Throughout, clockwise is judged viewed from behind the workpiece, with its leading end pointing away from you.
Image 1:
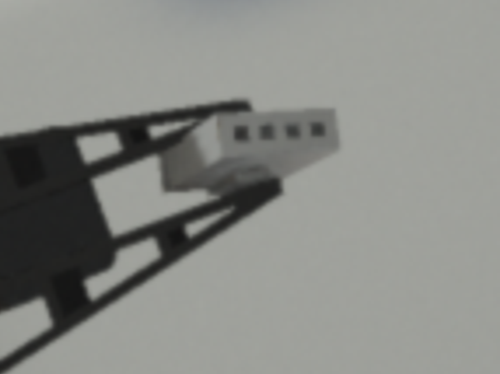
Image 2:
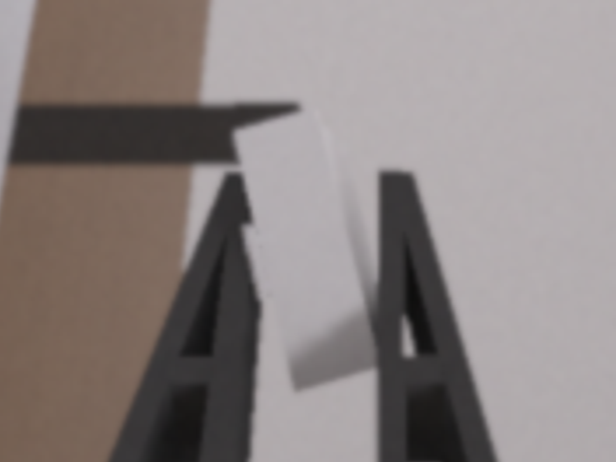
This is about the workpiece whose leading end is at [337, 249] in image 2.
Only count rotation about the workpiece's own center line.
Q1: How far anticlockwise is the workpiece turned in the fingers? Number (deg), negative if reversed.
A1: +16

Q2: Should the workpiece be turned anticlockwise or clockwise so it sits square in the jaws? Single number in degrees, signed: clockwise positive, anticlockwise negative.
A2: +16

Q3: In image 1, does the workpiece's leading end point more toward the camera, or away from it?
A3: toward
